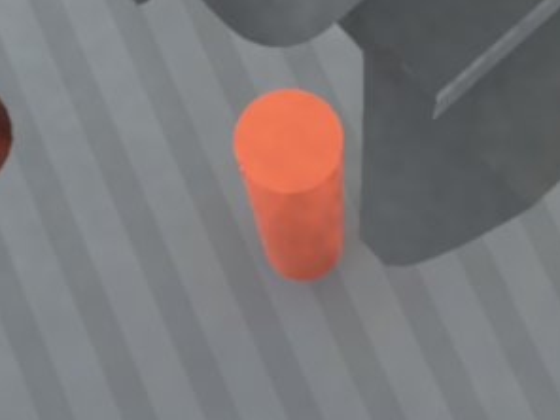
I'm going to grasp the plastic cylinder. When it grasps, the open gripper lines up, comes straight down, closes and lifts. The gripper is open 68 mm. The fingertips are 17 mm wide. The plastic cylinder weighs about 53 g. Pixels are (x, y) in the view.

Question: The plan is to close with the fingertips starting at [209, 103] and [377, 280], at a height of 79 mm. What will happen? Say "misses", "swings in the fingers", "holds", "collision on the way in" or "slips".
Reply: holds
